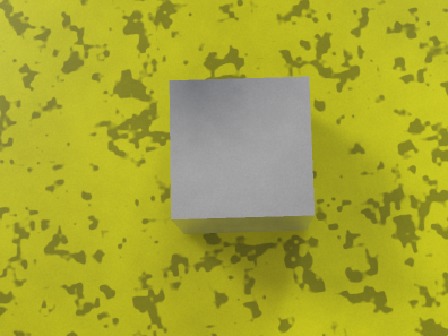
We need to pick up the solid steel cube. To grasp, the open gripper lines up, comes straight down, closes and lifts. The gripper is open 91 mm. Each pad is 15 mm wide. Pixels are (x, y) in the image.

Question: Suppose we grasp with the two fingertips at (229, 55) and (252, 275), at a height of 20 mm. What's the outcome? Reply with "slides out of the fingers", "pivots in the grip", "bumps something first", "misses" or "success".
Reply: success
